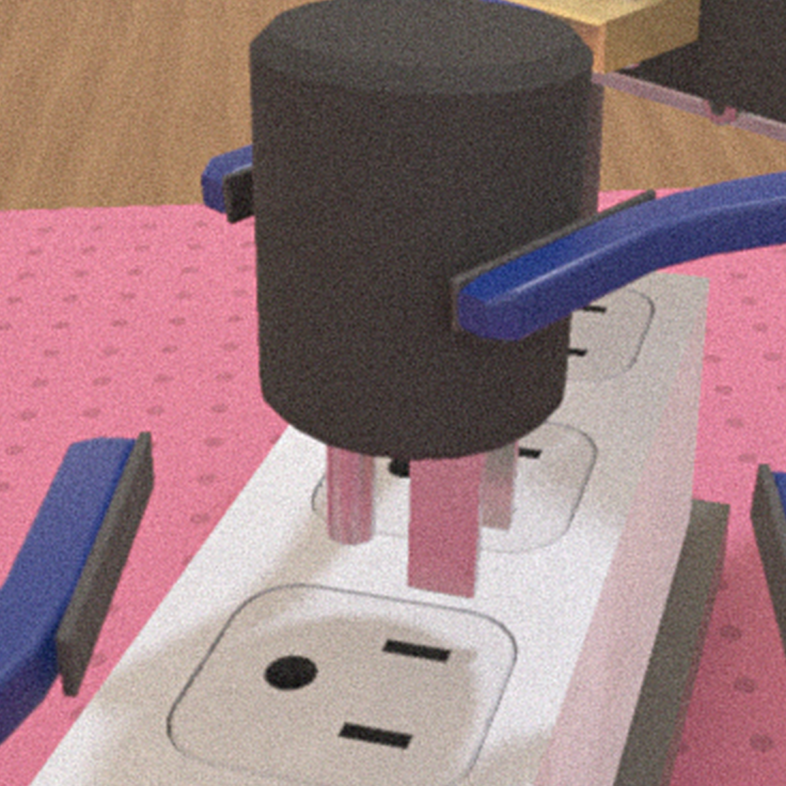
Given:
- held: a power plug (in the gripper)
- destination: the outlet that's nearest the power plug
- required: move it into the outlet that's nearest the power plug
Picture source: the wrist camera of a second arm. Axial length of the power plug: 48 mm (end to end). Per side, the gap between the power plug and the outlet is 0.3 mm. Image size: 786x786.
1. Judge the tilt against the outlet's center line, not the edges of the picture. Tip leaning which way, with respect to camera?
Toward the camera.
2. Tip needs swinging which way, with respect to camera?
Away from the camera.
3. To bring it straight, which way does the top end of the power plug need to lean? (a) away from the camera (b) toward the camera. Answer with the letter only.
b
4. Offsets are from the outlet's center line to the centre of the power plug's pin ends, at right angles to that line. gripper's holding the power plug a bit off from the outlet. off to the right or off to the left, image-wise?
to the right
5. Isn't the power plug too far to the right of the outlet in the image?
Yes
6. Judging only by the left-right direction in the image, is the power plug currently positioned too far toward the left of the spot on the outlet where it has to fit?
No
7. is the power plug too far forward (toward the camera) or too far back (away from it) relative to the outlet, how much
too far back, 3.2 mm
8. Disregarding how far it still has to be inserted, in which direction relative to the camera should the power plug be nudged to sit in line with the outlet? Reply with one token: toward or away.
toward
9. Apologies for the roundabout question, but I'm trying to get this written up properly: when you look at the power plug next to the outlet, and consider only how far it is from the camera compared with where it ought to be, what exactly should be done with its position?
Move it closer to the camera
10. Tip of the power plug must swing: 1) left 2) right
2
